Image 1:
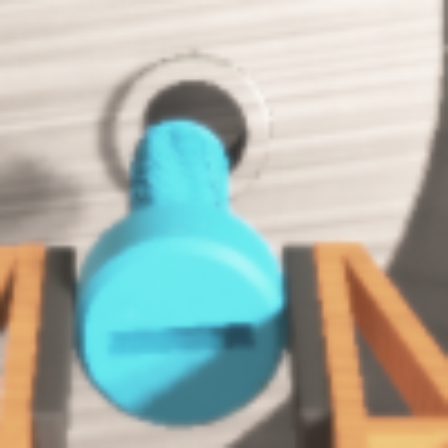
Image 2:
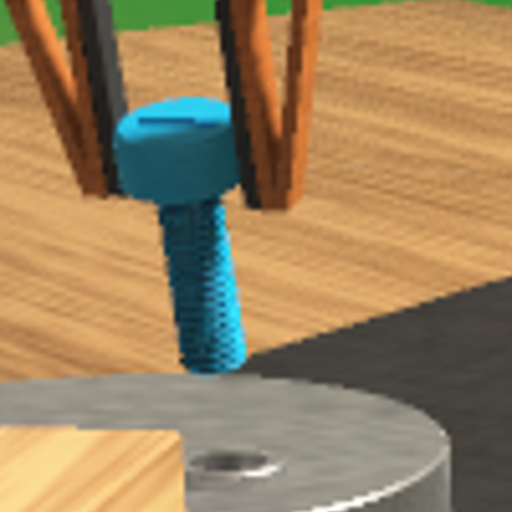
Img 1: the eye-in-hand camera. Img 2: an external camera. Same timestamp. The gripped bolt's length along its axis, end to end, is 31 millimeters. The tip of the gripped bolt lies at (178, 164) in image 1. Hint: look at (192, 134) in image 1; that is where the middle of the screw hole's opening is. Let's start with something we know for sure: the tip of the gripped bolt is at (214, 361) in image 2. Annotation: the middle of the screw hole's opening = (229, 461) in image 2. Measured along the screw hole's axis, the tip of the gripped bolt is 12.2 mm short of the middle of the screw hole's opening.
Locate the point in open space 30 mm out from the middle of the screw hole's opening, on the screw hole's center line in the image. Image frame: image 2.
(215, 212)
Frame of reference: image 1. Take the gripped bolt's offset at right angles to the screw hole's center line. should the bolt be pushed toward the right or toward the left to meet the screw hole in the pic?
toward the right
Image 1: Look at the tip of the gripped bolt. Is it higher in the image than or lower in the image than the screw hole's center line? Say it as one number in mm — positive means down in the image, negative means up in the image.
1
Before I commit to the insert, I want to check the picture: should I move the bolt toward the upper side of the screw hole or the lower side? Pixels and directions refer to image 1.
Move it toward the upper side in the picture.
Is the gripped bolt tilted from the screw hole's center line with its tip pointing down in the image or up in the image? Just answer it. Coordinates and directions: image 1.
up
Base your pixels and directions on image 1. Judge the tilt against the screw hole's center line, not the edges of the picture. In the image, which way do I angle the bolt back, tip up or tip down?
Tip down
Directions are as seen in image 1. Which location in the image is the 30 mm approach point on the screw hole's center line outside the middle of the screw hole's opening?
(184, 193)
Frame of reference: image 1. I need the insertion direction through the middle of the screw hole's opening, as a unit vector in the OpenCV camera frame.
[0.09, -0.21, 0.97]
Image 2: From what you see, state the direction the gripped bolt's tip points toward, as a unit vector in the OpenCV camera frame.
[0.08, 0.85, 0.53]
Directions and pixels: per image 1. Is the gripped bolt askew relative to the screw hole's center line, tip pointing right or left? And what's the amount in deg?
2° left
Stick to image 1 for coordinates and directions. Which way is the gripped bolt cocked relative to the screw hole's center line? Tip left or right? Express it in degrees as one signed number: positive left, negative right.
2
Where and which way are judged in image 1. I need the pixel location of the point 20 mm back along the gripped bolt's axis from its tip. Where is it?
(179, 272)
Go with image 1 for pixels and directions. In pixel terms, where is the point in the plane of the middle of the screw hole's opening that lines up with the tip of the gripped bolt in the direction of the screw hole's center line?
(182, 141)
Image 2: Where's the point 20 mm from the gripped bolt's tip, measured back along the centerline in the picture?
(190, 207)
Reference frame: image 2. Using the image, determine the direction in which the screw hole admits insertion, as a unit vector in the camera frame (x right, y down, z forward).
[0.02, 0.95, 0.30]
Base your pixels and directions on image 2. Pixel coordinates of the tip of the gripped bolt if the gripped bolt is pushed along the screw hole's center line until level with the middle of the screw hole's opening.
(219, 461)
